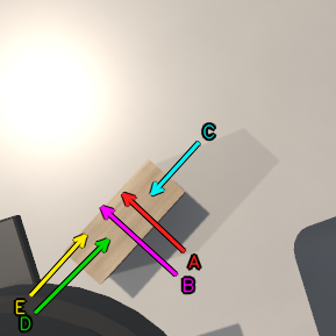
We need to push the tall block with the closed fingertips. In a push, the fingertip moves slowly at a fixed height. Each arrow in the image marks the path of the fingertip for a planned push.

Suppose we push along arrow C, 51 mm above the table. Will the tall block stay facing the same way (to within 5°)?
Yes
